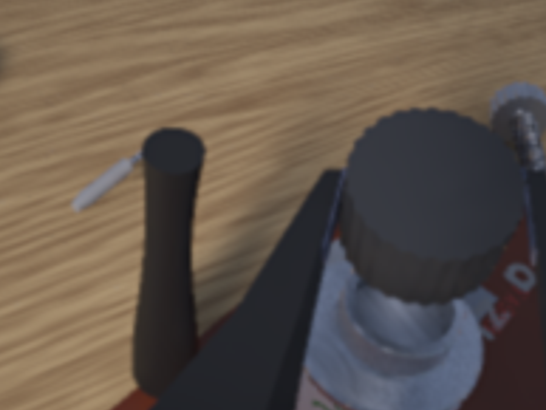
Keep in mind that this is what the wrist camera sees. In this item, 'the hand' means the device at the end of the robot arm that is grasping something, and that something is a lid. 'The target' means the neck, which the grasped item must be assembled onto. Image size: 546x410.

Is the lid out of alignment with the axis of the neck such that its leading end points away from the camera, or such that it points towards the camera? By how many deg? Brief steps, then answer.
If it were straight, the lid would be seen about 44° from end-on
It's seen about 31° from end-on
Its tail end leans 44 - 31 = 13° towards the camera, so its leading end points away from the camera
Answer: 13 deg away

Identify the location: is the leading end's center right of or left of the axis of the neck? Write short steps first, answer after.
Leading end at (420, 230), neck at (405, 301)
Gap along the axis ≈ 30.1 mm
Pushed straight on, it lands at (391, 293)
Its miss has a component of 16.8 px left
Scale that way ≈ 3.36 px/mm
Offset = 16.8 / 3.36 = 5.0 mm
Answer: Left

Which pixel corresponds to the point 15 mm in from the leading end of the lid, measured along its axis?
(430, 201)

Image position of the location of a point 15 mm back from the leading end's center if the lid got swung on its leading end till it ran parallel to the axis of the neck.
(438, 193)
